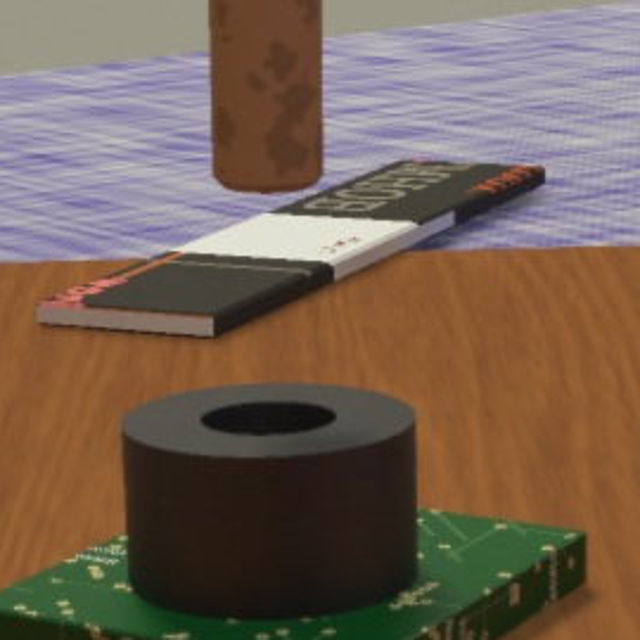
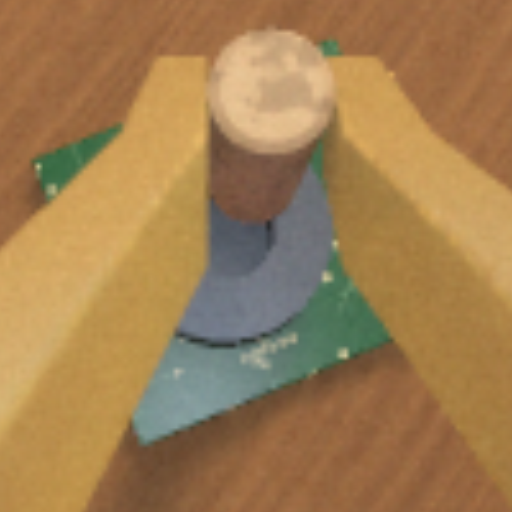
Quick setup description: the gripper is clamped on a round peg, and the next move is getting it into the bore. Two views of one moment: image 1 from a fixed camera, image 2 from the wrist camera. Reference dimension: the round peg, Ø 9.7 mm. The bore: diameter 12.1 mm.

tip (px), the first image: [267, 184]
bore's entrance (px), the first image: [268, 418]
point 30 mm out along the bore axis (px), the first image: [256, 74]
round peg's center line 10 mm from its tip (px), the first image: [266, 69]
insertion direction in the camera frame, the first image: [0.02, 0.95, 0.31]
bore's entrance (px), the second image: [224, 229]
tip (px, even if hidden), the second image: [252, 179]
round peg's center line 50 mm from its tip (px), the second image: [271, 91]
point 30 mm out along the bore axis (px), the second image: [227, 189]
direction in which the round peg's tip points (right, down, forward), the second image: [0.00, 0.25, 0.97]
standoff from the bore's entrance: 20 mm
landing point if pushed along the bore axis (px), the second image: [247, 206]
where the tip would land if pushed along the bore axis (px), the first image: [275, 407]

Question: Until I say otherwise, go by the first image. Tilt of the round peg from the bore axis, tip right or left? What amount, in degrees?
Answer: left, 1°

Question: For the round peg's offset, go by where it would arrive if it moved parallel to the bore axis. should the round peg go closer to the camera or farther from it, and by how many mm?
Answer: closer to the camera, 4 mm

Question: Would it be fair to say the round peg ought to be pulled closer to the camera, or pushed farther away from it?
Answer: pulled

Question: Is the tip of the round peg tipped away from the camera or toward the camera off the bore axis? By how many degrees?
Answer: away, 2°
